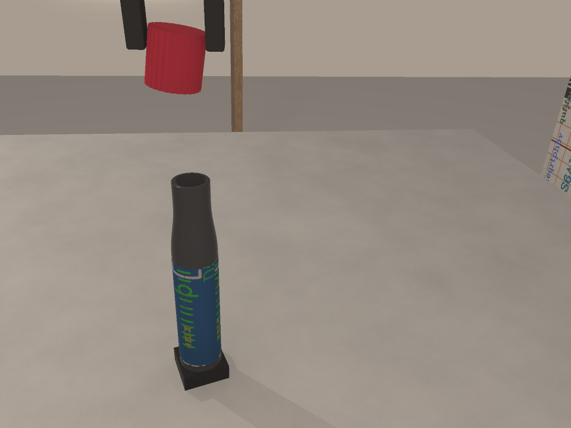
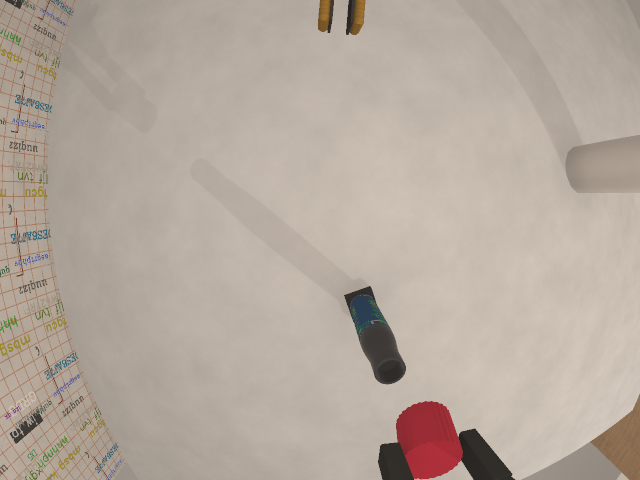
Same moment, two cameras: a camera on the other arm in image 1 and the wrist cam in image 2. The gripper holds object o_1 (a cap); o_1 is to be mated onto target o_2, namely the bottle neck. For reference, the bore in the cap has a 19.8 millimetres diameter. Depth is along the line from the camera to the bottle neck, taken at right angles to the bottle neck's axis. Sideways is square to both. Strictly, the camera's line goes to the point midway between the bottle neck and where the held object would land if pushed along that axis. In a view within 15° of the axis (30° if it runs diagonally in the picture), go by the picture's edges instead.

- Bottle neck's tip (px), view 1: [190, 179]
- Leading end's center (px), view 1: [173, 85]
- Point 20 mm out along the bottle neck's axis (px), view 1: [188, 138]
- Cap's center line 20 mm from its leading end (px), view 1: [177, 36]
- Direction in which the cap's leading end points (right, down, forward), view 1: [-0.19, 0.87, 0.45]
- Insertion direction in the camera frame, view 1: [-0.04, 0.88, 0.47]
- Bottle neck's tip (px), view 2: [390, 371]
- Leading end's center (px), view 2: [423, 421]
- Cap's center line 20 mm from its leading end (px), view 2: [430, 455]
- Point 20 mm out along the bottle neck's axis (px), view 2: [399, 392]
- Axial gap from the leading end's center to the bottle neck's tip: 43 mm
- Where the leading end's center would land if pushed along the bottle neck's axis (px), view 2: [399, 370]
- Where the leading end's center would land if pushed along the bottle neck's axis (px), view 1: [179, 179]
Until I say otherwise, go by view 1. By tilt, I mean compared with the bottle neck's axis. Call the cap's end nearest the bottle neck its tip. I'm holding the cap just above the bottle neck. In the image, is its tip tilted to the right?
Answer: No
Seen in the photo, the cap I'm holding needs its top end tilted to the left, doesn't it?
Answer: Yes
